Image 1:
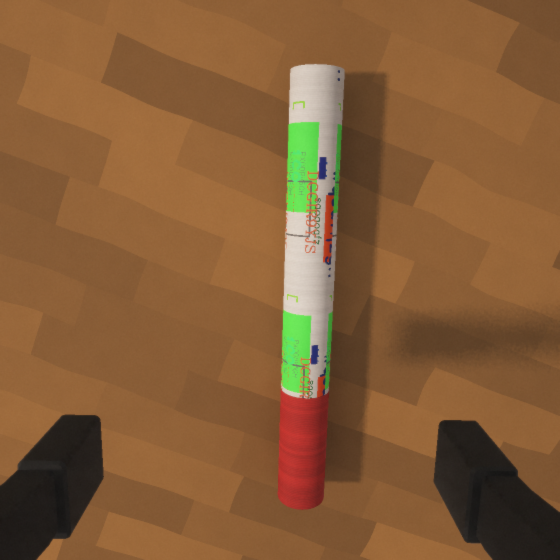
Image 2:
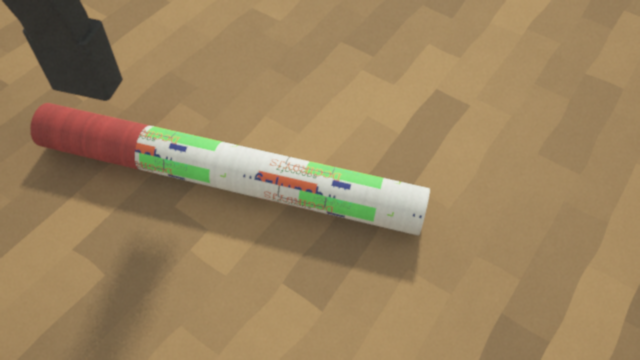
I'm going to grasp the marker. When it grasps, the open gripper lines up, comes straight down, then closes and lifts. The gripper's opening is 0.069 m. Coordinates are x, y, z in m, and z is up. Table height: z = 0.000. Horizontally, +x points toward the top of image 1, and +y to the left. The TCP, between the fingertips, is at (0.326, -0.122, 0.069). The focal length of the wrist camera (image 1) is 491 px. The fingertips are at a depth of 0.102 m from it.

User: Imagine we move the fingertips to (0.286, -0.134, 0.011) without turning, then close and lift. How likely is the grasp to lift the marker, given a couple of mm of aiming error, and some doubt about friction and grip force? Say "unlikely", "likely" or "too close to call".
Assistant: too close to call

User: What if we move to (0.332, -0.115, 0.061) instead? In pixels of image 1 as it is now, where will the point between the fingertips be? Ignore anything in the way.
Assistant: (235, 407)

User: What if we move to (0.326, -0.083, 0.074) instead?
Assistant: (69, 463)

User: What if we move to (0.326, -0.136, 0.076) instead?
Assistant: (337, 467)

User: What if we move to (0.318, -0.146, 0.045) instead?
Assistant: (362, 428)

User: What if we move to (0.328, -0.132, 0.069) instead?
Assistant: (316, 444)
